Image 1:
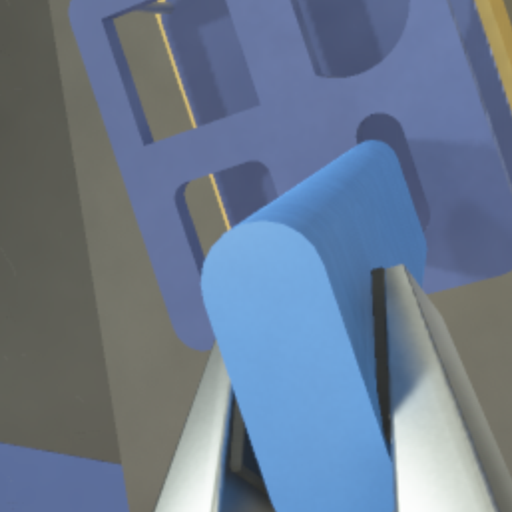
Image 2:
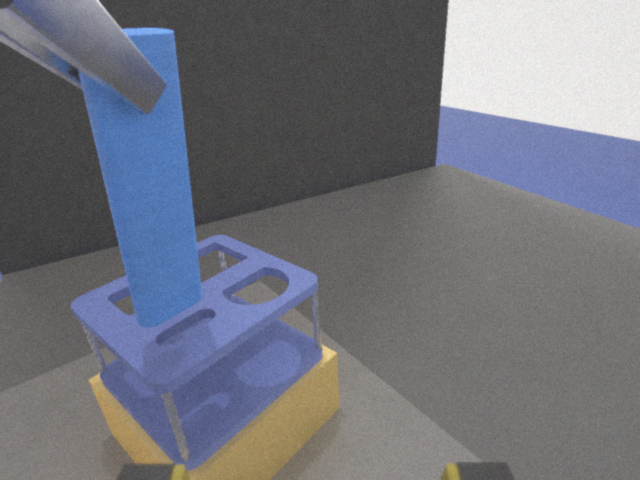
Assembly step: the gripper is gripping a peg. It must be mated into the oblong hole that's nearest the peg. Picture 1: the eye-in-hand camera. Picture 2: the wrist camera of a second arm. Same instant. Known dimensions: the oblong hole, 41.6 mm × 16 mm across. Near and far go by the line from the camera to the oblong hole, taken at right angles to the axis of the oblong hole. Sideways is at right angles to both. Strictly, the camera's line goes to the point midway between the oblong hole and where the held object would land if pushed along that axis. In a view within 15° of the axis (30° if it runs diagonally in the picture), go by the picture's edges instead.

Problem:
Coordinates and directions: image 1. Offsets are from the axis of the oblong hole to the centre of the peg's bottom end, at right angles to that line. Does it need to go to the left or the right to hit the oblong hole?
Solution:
left

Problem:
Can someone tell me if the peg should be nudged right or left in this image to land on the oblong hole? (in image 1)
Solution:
It should be nudged left.

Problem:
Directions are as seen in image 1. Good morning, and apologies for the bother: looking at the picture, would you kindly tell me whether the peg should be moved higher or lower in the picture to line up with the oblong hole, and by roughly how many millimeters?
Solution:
Higher, by 6.2 mm

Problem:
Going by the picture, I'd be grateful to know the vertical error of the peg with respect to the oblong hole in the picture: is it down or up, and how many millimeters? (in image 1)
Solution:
Down, 6.2 mm

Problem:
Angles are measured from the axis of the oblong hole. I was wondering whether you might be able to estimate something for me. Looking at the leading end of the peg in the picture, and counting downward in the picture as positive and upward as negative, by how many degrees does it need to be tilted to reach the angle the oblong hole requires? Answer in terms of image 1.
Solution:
-4°

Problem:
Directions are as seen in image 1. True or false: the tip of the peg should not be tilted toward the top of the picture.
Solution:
False

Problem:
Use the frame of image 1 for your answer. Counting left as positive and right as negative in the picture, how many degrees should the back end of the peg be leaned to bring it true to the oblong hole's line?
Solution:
9°

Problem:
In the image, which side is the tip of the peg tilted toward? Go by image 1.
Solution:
Left
